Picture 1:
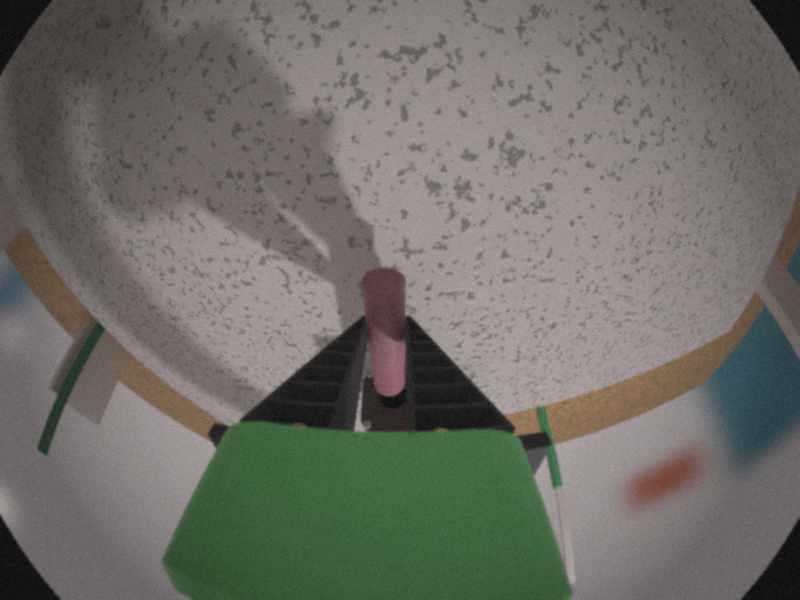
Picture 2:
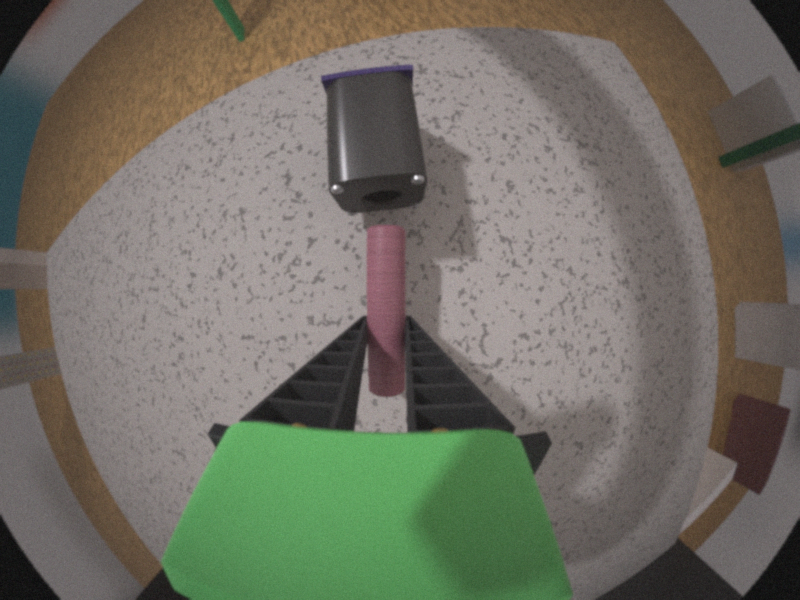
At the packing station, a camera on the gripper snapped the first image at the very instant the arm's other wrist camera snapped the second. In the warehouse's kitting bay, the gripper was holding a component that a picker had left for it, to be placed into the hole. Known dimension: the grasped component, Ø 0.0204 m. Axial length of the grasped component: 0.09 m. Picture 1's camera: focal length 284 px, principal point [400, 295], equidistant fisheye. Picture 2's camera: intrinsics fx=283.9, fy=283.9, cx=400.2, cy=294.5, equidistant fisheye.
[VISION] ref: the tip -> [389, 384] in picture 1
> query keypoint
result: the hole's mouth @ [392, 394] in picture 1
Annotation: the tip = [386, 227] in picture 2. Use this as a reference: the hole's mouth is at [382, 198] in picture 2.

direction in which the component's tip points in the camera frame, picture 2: [0.00, -1.00, -0.06]
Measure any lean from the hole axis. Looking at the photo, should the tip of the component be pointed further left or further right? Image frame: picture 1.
It should be pointed further right.
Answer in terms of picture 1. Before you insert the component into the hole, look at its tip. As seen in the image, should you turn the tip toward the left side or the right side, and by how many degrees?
The right side, 7 degrees
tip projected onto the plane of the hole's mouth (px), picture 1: [392, 394]
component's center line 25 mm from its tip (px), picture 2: [385, 274]
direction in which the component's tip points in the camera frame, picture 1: [0.00, 0.76, 0.65]
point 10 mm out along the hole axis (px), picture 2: [384, 215]
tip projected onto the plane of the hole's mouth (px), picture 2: [383, 198]
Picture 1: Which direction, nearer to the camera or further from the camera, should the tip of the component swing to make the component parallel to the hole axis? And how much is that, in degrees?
1 degree further
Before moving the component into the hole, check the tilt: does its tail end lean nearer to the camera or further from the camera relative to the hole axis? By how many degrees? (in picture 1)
1 degree further
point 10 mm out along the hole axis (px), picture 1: [390, 388]
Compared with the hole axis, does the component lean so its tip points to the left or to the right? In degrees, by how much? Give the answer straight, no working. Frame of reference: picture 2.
6 degrees right
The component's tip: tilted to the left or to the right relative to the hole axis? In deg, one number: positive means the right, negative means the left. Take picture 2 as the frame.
6
